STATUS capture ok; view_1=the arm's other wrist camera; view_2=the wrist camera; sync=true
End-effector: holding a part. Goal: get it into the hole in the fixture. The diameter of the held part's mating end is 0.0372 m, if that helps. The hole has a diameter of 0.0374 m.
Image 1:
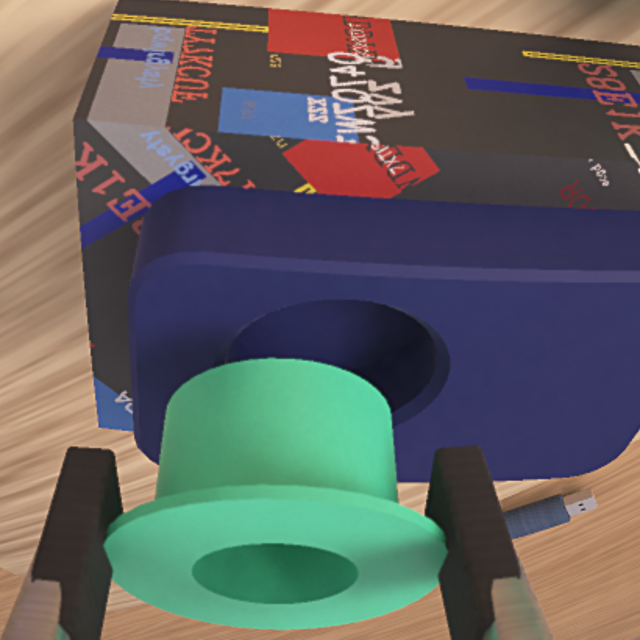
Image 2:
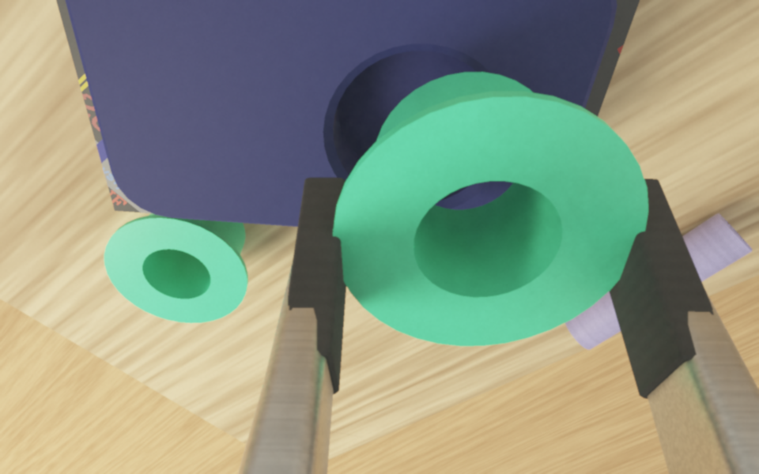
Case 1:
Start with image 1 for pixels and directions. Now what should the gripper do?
Shift the part 0.0093 m right. Then push it straight in.
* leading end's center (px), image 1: (278, 426)
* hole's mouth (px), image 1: (331, 378)
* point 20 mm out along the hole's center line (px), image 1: (337, 476)
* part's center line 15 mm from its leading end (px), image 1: (276, 504)
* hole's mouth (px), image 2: (416, 139)
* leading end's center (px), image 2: (464, 161)
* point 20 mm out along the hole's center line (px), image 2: (421, 187)
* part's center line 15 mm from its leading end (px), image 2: (475, 201)
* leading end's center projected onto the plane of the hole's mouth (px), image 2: (458, 138)
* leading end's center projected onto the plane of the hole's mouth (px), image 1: (278, 378)
